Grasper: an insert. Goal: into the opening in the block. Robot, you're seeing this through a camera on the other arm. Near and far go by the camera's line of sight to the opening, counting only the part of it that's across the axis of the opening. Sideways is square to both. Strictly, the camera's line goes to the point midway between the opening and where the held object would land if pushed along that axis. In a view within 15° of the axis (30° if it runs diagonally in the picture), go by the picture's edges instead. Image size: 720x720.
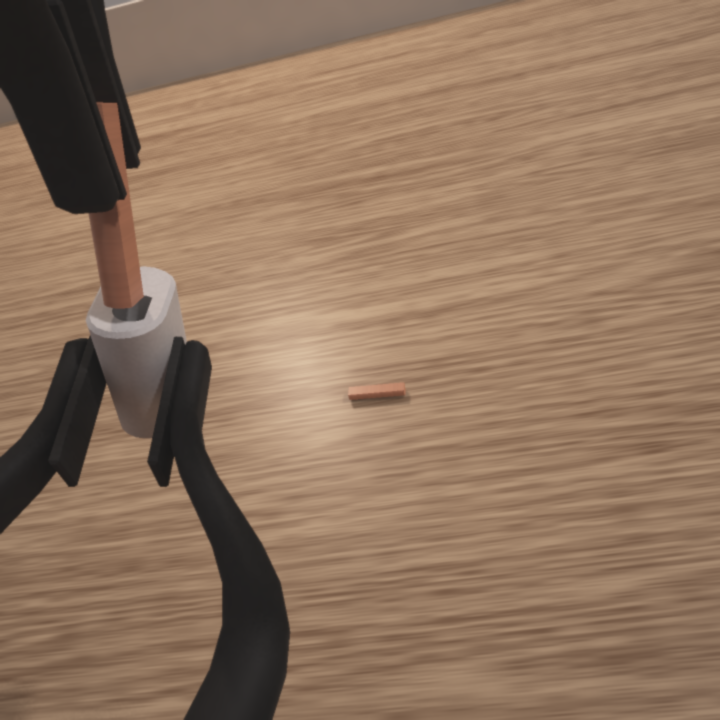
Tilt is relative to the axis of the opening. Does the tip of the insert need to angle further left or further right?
Further right
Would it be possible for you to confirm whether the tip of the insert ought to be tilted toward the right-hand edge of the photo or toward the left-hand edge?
It ought to be tilted toward the right-hand edge.
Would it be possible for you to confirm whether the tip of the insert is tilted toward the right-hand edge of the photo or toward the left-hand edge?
It is tilted toward the left-hand edge.
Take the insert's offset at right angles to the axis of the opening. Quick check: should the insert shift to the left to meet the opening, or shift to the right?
It should shift to the right.
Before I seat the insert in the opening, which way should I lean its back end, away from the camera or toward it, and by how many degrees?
Toward the camera, by 17 degrees.
